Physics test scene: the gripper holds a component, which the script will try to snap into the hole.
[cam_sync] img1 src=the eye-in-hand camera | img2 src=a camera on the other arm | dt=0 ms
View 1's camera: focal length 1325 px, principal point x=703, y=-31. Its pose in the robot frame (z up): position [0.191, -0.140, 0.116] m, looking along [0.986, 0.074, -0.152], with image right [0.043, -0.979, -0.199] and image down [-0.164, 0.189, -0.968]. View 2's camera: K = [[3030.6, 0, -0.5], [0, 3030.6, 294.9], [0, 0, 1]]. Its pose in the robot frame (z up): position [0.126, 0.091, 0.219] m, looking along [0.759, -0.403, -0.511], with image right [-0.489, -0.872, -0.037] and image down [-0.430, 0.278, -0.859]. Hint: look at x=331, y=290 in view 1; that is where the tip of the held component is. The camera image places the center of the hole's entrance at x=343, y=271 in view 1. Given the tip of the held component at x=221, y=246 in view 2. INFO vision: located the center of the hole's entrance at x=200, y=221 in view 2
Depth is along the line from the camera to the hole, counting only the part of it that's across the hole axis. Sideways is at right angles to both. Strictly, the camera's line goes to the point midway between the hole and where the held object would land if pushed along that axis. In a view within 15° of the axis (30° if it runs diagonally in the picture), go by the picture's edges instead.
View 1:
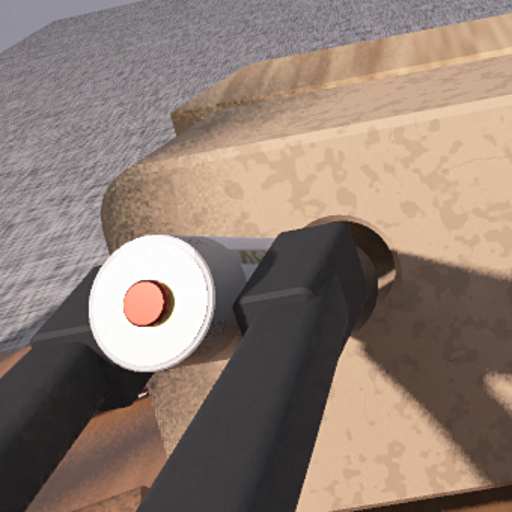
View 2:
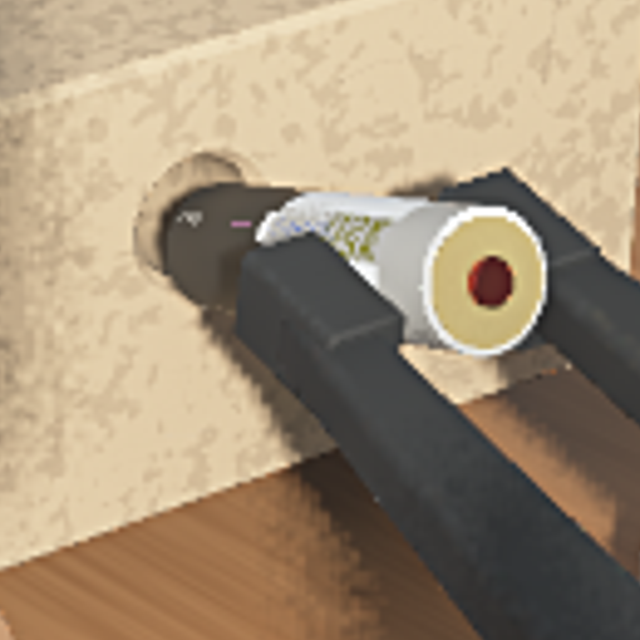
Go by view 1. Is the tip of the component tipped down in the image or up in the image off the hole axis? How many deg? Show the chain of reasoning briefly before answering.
Tip at x=331, y=290
50 mm back along its center line: x=149, y=302
If it were straight, that would be at x=180, y=479
The difference has a component of 160.0 px up in the image
At about 8.79 px/mm, that's 160.0 / 8.79 = 18.2 mm
Its rear end leans asin(18.2 / 50) = 21° that way, so its tip points down in the image
Answer: Down, 21°
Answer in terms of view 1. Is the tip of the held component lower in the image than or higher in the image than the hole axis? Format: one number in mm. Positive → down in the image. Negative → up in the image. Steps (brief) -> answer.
Tip at x=331, y=290, hole at x=343, y=271
Gap along the axis ≈ 4.9 mm
Pushed straight in, it lands at x=341, y=276
Its miss has a component of 5.0 px down in the image
Scale that way ≈ 6.46 px/mm
Offset = 5.0 / 6.46 = 0.8 mm
Answer: 0.8
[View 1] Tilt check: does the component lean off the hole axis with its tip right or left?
Right
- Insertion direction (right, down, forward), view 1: [0.04, -0.16, 0.99]
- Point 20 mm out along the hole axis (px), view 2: x=301, y=299
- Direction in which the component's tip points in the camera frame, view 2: [-0.44, -0.08, 0.89]
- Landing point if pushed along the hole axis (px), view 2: x=197, y=228
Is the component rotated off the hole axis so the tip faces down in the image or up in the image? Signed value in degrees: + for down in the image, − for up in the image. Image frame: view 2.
15
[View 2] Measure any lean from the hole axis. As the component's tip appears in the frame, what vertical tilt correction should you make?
Tip tilted up
